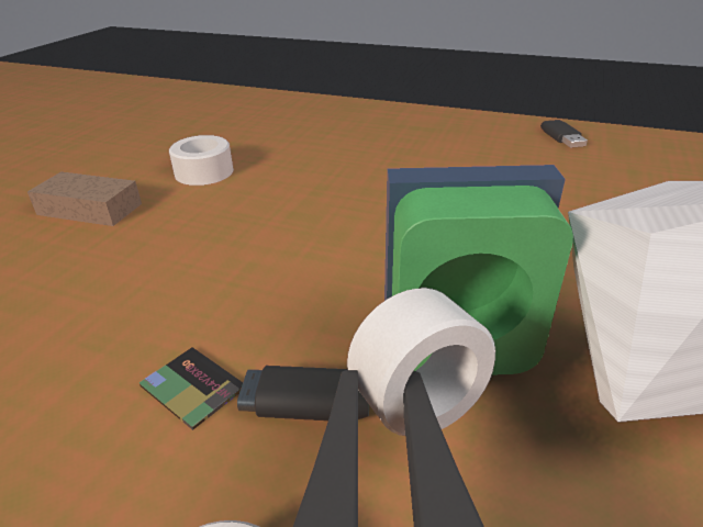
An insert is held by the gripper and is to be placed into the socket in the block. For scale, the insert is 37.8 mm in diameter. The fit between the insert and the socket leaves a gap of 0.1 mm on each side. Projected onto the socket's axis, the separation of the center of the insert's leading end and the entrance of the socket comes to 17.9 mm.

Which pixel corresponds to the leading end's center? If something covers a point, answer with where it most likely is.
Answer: (405, 345)
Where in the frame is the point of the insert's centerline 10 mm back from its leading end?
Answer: (423, 364)
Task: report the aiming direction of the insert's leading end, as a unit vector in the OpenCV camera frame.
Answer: [-0.44, -0.42, 0.79]
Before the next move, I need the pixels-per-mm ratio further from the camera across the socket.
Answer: 2.4
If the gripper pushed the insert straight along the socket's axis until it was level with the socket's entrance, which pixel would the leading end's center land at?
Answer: (399, 306)
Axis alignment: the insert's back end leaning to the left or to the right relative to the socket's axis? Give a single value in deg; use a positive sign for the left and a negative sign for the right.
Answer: -26
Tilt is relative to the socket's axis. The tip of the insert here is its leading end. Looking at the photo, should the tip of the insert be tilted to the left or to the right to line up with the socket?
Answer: To the right.
